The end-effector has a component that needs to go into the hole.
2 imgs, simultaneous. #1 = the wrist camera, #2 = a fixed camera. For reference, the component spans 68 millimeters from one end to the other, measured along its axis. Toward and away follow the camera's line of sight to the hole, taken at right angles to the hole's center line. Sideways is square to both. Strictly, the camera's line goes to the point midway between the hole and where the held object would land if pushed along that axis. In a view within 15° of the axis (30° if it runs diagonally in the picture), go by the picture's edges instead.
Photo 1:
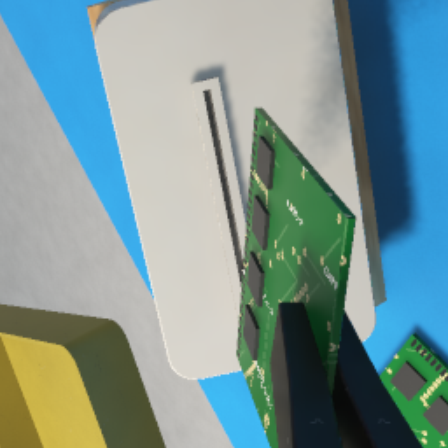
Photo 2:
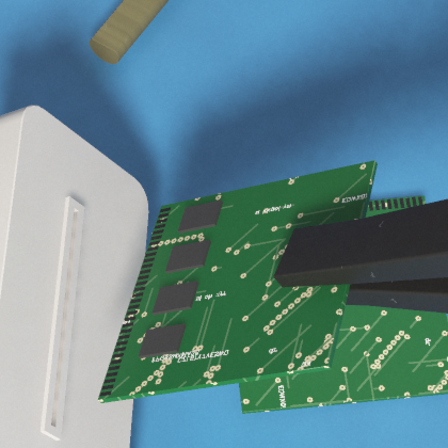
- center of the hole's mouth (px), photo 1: (229, 209)
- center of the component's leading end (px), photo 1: (248, 238)
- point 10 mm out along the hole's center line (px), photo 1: (235, 221)
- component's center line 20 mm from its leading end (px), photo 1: (266, 273)
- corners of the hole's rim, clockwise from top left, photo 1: (203, 94), (211, 92), (253, 314), (246, 315)
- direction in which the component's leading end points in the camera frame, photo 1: [-0.05, -0.40, 0.91]
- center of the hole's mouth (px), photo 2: (65, 313)
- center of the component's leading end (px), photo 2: (131, 300)
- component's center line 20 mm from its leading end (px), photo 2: (193, 289)
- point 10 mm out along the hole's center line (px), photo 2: (94, 306)
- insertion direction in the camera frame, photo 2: [-0.84, 0.24, 0.48]
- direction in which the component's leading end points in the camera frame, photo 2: [-0.85, 0.18, 0.50]
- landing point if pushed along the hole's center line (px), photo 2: (67, 317)
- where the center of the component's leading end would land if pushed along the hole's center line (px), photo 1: (234, 210)

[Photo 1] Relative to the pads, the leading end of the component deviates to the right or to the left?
left

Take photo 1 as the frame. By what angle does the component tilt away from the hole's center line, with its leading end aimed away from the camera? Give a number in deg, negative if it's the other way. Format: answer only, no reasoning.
-4

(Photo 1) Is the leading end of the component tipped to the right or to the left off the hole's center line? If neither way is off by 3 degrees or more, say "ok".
ok

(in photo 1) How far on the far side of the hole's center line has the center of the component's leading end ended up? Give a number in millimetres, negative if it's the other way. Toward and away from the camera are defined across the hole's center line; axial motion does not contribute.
1

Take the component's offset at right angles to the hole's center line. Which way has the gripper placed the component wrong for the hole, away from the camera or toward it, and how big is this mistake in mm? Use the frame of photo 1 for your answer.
Away from the camera, 1 mm.

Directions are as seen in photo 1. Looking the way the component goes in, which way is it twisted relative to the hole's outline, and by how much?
Clockwise, 13°

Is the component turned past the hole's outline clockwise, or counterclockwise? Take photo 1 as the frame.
clockwise

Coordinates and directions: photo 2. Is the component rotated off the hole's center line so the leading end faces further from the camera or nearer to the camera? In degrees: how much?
1 degree further

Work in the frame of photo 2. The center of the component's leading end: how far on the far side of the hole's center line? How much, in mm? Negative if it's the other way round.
1
